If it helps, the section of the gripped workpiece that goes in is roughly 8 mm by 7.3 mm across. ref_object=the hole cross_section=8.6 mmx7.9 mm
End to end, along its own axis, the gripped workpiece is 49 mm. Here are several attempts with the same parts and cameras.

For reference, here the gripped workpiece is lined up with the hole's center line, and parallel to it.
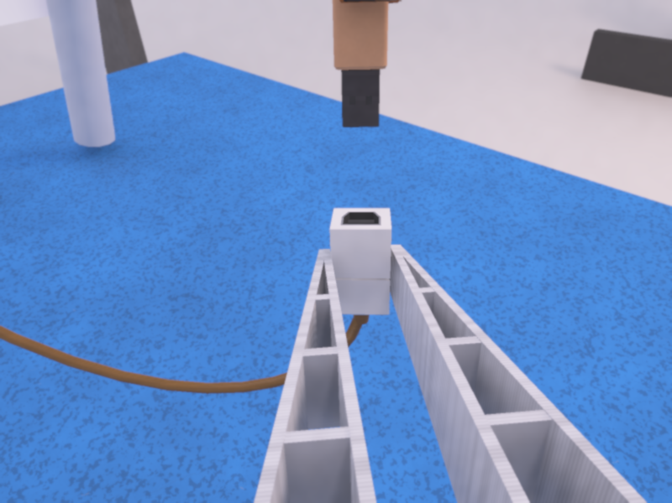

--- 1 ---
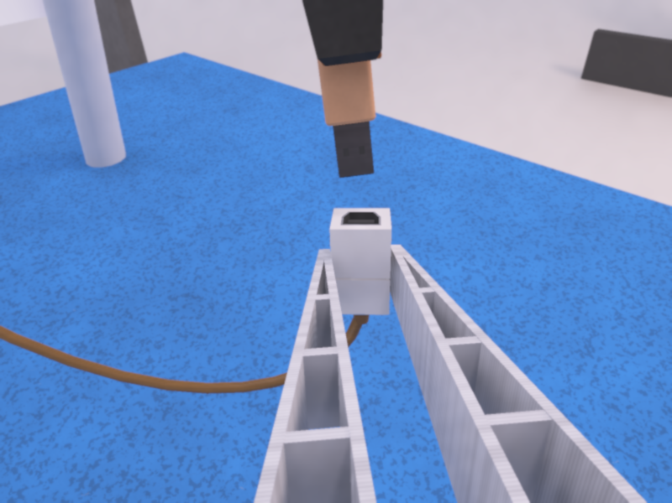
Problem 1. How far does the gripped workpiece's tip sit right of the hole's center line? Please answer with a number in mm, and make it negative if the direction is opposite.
-1

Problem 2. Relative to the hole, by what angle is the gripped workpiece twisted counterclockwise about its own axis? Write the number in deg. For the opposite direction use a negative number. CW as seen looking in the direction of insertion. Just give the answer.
5

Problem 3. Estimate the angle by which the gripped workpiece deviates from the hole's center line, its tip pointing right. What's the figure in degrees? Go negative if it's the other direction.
6
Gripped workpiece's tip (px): (355, 172)

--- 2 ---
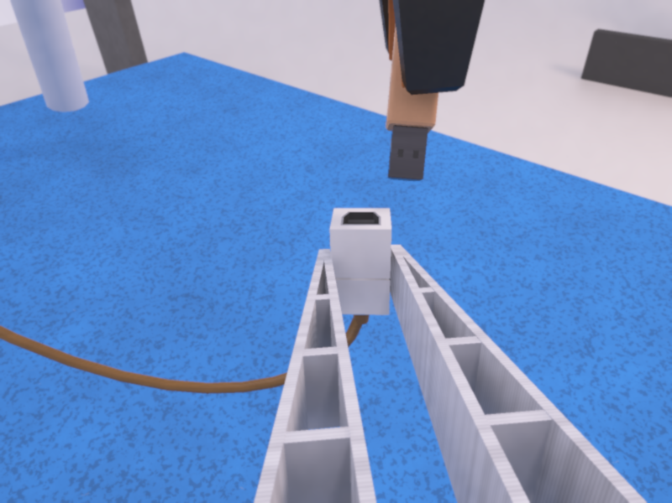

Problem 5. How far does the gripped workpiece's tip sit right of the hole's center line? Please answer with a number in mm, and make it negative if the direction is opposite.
10

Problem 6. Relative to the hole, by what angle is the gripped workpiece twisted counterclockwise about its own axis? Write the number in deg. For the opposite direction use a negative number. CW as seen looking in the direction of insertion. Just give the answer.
0

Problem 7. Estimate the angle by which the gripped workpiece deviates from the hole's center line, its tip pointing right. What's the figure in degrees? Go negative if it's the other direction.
-4
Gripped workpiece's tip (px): (404, 179)

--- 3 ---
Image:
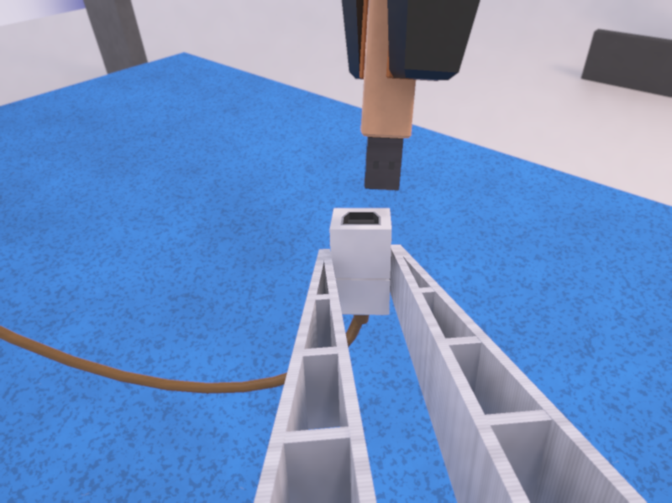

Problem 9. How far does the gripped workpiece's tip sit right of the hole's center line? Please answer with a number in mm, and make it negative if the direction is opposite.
5

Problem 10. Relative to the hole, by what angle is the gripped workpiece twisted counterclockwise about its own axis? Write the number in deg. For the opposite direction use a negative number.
3

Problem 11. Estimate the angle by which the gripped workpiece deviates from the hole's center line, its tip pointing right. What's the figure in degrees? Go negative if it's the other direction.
-3
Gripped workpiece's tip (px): (380, 187)

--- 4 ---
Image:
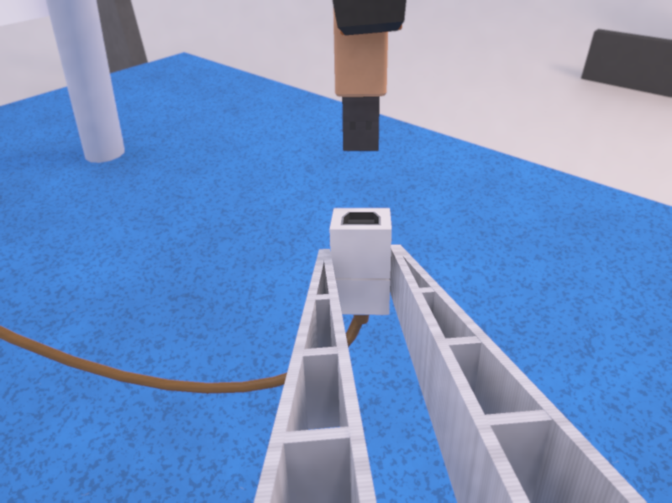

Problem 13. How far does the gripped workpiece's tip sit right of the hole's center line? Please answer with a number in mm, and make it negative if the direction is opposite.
0

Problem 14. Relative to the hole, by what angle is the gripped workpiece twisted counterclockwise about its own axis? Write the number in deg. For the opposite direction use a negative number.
0

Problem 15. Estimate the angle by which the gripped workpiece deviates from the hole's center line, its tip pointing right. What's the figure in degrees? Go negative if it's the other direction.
0
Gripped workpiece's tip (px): (361, 147)

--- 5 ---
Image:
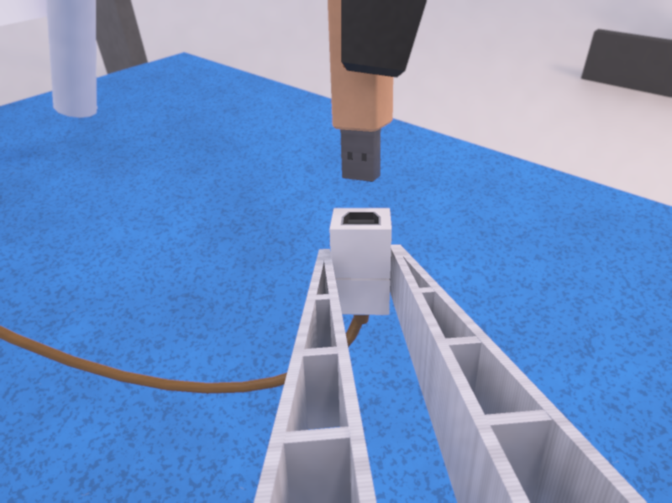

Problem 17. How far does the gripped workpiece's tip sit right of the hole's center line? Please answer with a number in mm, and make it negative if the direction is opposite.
1

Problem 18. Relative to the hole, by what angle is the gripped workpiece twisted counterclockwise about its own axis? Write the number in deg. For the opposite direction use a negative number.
-22

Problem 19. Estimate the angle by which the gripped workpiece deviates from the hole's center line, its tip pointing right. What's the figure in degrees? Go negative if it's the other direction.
1
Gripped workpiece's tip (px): (363, 175)

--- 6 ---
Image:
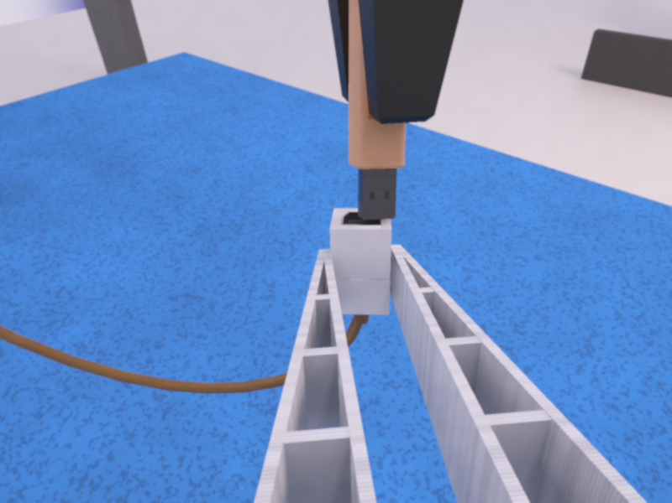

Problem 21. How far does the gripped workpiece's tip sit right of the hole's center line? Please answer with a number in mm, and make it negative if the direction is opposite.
3

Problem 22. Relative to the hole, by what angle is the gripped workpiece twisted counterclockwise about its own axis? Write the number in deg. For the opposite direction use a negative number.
16

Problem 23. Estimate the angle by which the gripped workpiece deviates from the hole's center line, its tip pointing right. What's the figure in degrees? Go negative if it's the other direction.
-1
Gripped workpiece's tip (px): (374, 216)

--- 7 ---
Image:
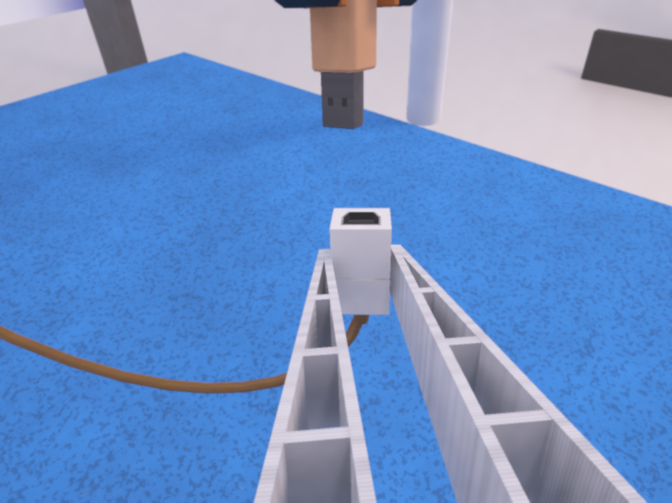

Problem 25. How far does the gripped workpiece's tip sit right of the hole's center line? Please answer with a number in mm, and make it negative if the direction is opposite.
-3

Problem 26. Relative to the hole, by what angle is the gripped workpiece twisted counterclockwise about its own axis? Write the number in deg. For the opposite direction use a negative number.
-25

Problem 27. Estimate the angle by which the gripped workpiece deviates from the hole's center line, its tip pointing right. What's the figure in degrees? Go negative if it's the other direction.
0
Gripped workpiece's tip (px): (345, 125)
